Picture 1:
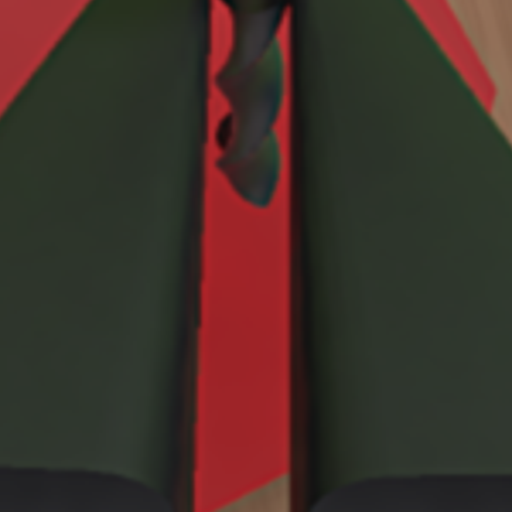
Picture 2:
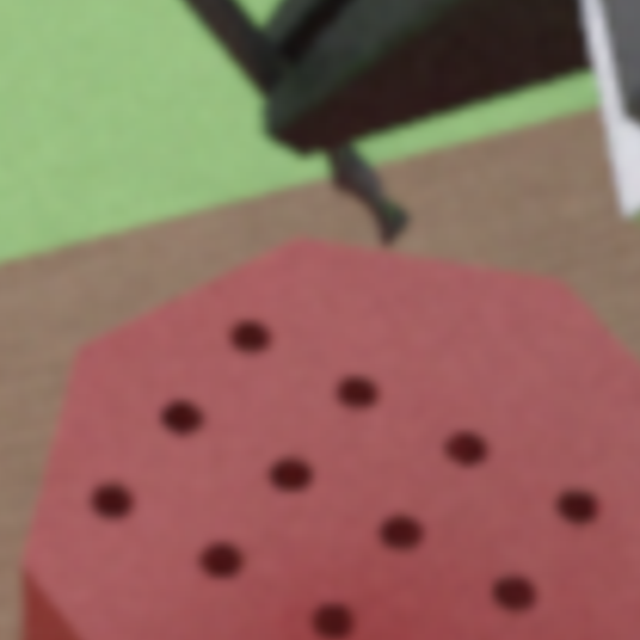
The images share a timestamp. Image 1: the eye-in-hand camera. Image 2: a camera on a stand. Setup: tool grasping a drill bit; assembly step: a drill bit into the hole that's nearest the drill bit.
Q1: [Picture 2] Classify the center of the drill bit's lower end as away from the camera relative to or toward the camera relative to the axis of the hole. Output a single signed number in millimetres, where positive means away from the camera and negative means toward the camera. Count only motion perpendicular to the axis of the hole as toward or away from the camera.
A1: 0.4
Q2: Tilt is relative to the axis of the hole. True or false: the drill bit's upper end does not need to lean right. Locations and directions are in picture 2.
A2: false
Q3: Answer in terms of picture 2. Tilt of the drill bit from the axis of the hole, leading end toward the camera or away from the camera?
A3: Away
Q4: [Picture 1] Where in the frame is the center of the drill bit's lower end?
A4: [247, 184]
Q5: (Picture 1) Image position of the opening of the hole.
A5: [243, 136]
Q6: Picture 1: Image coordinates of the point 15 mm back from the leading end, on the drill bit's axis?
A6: [248, 101]
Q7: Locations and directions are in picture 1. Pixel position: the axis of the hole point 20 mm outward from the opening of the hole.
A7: [247, 145]
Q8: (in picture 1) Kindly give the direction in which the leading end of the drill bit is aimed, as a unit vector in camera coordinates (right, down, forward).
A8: [-0.01, 0.59, 0.81]
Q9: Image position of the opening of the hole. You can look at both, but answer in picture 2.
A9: [357, 392]
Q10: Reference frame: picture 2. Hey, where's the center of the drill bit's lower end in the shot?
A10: [395, 229]
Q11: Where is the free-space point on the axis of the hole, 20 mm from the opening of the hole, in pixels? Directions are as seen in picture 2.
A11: [367, 294]
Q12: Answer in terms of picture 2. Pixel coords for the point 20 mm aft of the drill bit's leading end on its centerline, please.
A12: [326, 143]
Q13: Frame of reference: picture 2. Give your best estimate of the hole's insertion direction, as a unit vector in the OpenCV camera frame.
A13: [-0.04, 0.72, 0.70]
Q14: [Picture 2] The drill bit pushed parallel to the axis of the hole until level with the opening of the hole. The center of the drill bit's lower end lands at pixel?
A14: [378, 392]
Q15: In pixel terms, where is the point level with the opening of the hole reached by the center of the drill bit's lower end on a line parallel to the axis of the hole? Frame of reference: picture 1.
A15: [241, 162]
